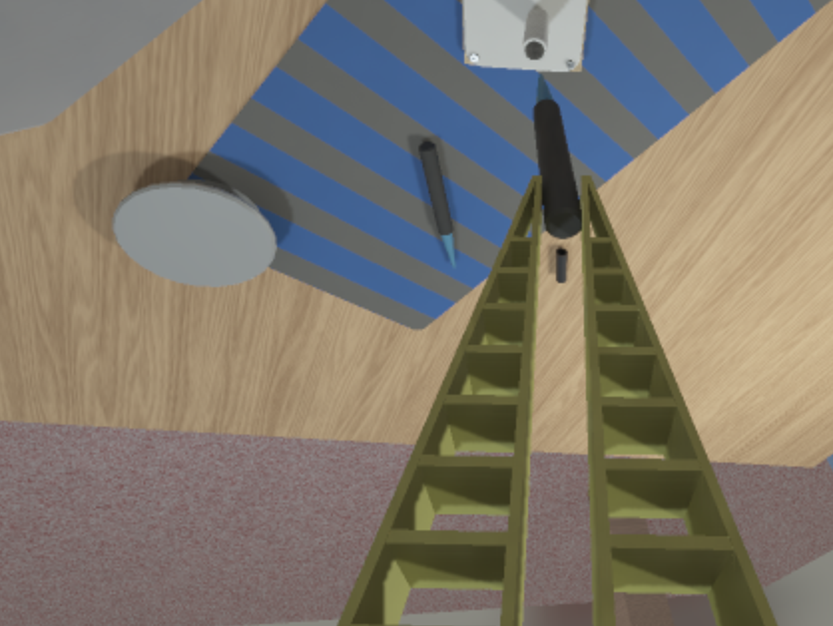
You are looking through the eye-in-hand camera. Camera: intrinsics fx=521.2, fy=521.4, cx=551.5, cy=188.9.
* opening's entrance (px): (534, 50)
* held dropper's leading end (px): (540, 75)
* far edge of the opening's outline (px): (533, 60)
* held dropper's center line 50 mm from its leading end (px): (548, 126)
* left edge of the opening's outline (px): (524, 49)
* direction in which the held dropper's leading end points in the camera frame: [-0.08, -0.55, 0.83]
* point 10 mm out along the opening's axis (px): (533, 60)
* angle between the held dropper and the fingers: 8°
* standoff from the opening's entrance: 18 mm
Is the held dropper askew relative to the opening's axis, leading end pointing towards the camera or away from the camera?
away
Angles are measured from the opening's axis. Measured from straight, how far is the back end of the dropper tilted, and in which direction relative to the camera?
6°, toward the camera
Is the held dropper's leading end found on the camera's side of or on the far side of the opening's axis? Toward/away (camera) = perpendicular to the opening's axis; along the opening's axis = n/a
far side
